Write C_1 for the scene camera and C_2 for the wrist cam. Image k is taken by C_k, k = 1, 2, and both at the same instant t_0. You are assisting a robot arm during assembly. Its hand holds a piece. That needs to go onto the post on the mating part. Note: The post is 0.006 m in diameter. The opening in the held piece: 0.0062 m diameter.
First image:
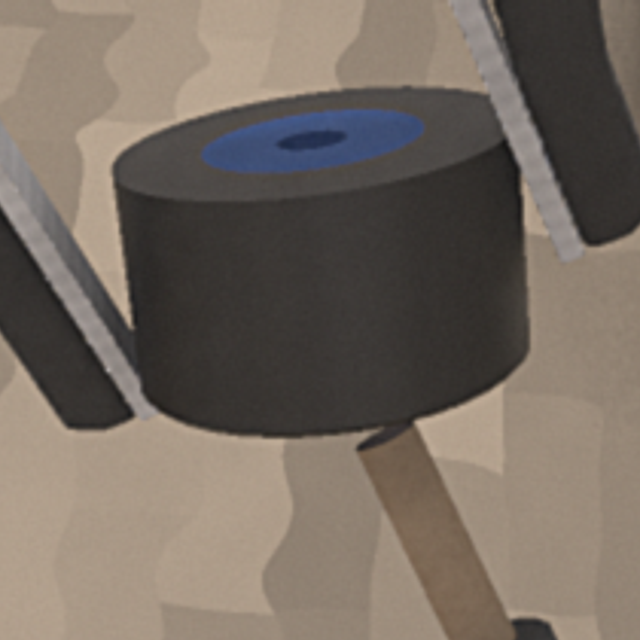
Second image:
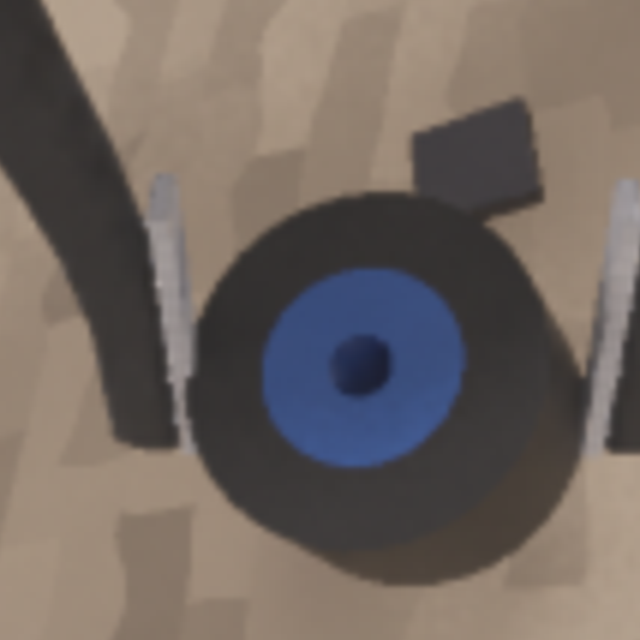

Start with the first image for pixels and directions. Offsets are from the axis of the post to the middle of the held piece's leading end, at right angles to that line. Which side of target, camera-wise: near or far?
Far.

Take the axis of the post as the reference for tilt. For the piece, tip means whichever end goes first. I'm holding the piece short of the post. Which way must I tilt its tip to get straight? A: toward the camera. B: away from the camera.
A

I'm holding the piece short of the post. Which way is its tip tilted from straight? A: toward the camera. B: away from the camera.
B

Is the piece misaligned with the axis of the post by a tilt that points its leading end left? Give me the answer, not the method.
Yes

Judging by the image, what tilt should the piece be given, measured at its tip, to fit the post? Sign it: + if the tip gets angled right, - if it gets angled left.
19°
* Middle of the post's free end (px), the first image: (385, 435)
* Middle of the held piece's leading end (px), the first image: (332, 368)
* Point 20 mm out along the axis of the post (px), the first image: (290, 239)
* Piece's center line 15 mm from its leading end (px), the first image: (318, 208)
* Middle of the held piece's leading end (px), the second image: (419, 423)
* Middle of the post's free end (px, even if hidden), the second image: (395, 422)
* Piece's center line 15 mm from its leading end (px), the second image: (379, 383)
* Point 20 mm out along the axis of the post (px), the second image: (413, 388)
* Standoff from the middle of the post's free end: 7.5 mm
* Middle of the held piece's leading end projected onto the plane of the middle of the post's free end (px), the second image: (413, 434)
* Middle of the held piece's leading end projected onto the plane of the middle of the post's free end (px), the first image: (367, 439)

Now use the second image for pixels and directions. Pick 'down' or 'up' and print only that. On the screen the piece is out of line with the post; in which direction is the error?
down

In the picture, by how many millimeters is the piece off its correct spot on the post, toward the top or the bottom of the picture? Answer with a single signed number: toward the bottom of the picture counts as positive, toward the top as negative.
+1.3 mm
